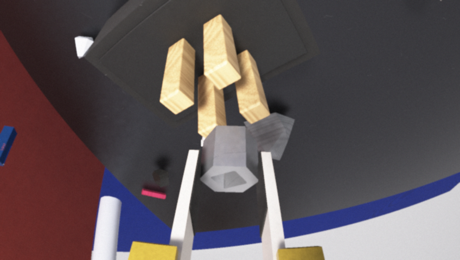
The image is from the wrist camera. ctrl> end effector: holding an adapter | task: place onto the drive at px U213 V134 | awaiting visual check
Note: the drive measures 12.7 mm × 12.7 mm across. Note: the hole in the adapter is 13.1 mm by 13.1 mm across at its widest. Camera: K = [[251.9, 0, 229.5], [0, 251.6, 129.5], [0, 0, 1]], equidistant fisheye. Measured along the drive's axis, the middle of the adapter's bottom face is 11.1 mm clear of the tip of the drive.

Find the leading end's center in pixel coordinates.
(230, 141)
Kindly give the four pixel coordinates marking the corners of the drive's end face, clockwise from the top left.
(200, 133), (215, 126), (225, 135), (211, 142)
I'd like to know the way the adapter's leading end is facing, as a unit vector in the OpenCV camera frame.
[0.02, -0.76, 0.65]
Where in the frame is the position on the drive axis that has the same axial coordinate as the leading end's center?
(214, 150)
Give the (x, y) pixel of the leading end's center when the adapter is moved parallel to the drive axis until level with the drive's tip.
(228, 124)
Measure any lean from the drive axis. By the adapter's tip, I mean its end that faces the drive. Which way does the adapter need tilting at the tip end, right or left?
Left
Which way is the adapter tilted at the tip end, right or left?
Right
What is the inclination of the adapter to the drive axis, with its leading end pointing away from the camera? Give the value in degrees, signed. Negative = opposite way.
1.6
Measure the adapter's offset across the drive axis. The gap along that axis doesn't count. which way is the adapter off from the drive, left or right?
right
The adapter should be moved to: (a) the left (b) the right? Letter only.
a
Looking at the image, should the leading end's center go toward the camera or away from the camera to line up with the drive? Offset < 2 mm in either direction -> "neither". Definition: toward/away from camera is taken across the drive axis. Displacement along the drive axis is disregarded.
Away
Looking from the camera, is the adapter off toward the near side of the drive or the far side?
Near side
